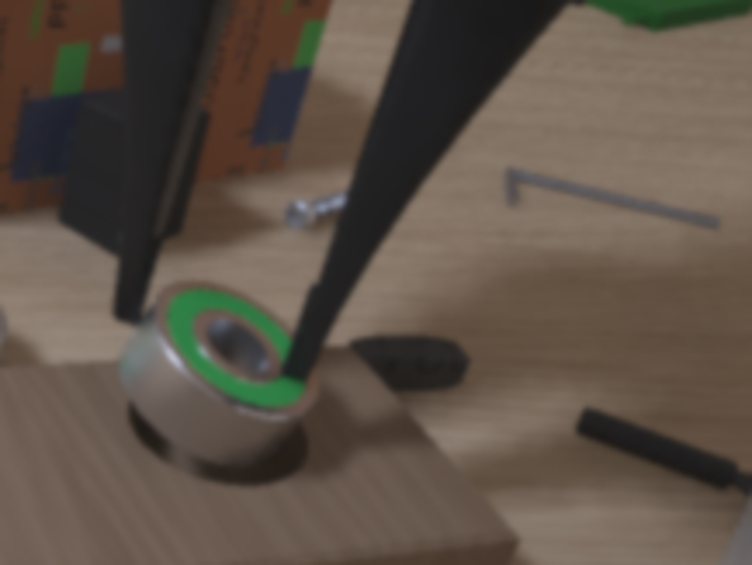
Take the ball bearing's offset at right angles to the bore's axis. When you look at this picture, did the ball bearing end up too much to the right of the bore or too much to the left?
left
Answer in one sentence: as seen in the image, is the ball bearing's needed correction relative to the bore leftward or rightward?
Its needed correction is rightward.
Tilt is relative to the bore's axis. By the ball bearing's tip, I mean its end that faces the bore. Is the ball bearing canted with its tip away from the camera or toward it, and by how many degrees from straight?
Tip away from the camera, 3°
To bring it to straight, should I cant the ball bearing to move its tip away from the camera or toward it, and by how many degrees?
Tip toward the camera, 3°
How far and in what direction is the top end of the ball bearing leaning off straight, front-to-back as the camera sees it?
3° toward the camera
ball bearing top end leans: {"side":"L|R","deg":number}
{"side":"R","deg":17}
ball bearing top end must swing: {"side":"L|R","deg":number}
{"side":"L","deg":17}
